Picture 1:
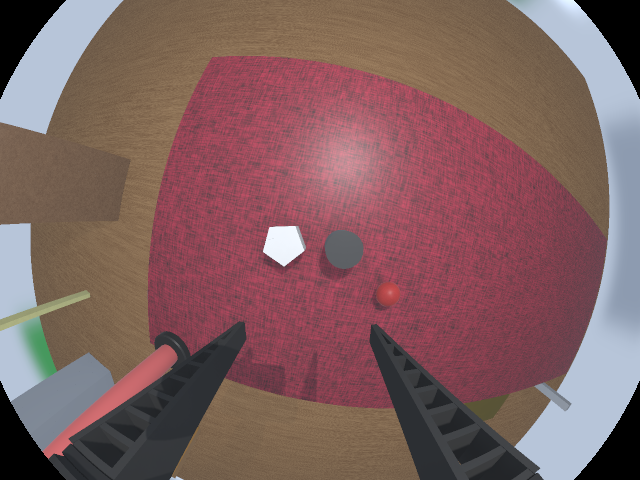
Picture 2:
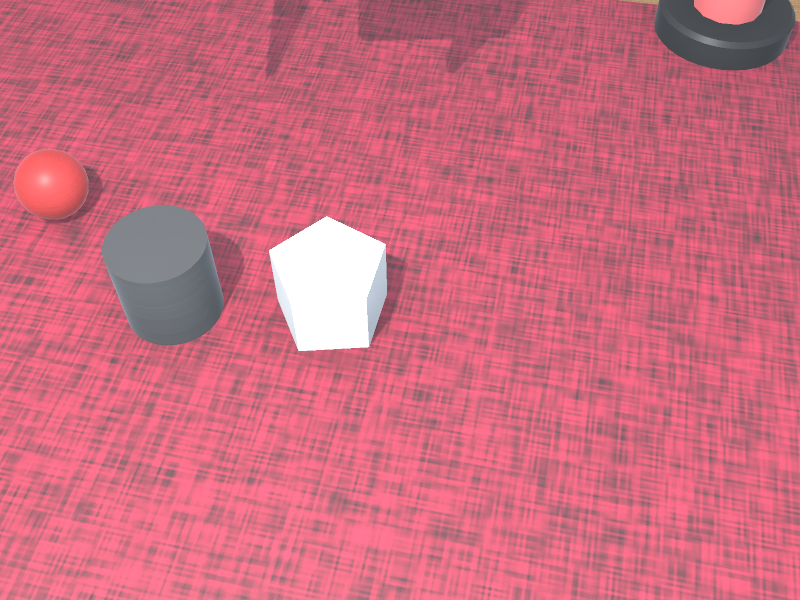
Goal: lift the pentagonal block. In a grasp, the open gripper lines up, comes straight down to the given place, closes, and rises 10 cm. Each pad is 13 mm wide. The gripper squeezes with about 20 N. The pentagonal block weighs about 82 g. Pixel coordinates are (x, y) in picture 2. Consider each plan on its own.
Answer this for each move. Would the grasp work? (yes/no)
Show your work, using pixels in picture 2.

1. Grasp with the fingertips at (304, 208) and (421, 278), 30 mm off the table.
Way in: clear.
The fingers overlap it by 10 mm from their tips.
Width at the pads: 39 mm
Once gripped, the pads press on it about 20° from head-on.
Weight: about 82 g
Center of mass: (330, 287), 24 mm horizontally from the middle of where it's gripped
The pads can hold that.
Answer: yes

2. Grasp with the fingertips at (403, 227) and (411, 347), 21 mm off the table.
Way in: clear.
Between the pads: nothing. They close 4 mm to the side of it.
Answer: no

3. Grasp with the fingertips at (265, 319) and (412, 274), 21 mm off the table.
Way in: clear.
The fingers overlap it by 19 mm from their tips.
Width at the pads: 54 mm
Once gripped, the pads press on it about 20° from head-on.
Weight: about 82 g
Center of mass: (330, 287), 9 mm horizontally from the middle of where it's gripped
The pads can hold that.
Answer: yes

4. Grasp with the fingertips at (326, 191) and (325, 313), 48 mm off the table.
Way in: clear.
Between the pads: nothing. They close 8 mm short of it.
Answer: no

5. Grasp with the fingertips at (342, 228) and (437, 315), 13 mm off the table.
Way in: clear.
The fingers overlap it by 27 mm from their tips.
They meet a corner or a slope.
That's too steep for friction to hold.
Answer: no

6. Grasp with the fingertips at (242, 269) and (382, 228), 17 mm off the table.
Way in: clear.
The fingers overlap it by 24 mm from their tips.
They meet a corner or a slope.
That's too steep for friction to hold.
Answer: no

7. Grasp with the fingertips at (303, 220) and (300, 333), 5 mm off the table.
Way in: a finger hits the pentagonal block at (307, 295).
Answer: no

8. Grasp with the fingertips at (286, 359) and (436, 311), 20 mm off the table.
Way in: clear.
The fingers overlap it by 21 mm from their tips.
They only catch its edge, so the first finger pushes it aside.
Answer: no
